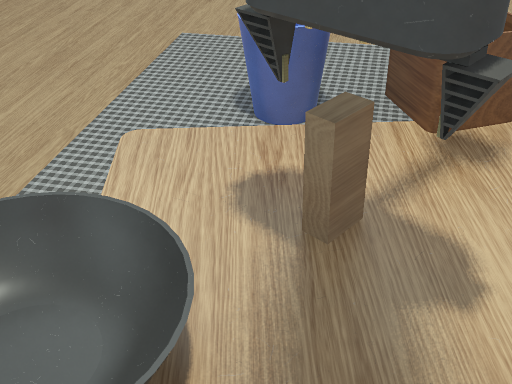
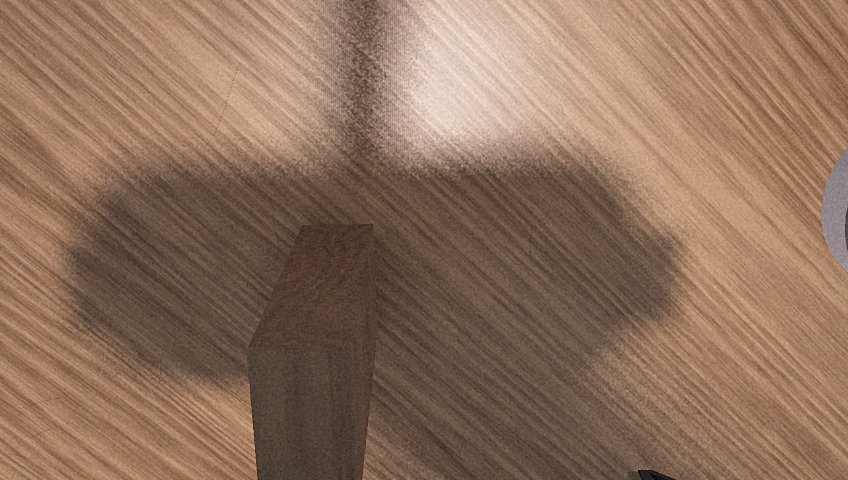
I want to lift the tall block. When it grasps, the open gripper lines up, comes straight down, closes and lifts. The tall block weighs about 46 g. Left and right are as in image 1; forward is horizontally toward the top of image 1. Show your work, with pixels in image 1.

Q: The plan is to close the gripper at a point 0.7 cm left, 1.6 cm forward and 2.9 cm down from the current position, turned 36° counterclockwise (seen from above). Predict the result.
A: Open fingertips: (253, 133) and (422, 141)
Their height above the table: 6.8 cm
Way in: clear.
The fingers overlap it by 2.1 cm from their tips.
Width at the pads: 3.3 cm
Once gripped, the pads press on it about 15° from head-on.
Weight: about 46 g
Center of mass: (336, 169), 0.1 cm horizontally from the middle of where it's gripped
The pads can hold that.
Answer: It's held firmly, and lifts cleanly.
